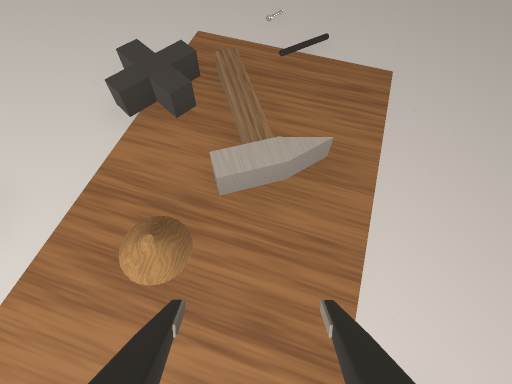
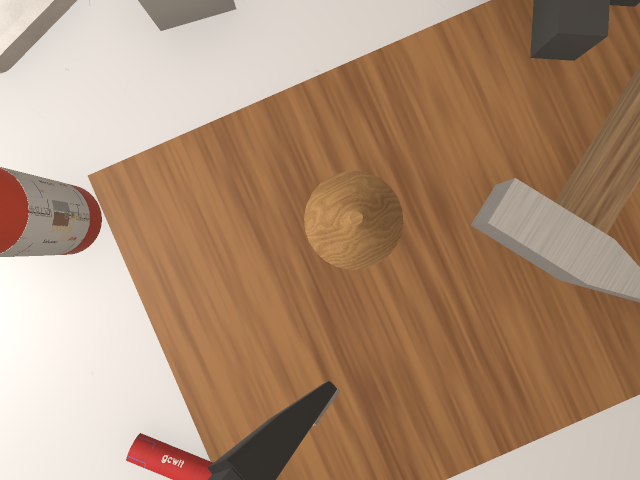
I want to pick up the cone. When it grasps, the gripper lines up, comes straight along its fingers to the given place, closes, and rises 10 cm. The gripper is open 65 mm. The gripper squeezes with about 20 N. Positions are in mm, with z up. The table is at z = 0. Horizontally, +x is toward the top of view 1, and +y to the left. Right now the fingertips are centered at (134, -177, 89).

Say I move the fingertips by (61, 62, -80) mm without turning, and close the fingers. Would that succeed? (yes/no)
no

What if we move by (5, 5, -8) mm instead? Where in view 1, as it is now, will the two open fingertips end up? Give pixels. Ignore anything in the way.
(180, 297) and (307, 297)

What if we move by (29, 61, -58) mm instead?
(118, 277) and (212, 277)

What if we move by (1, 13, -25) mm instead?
(171, 310) and (288, 311)

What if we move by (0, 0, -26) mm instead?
(194, 313) and (311, 314)
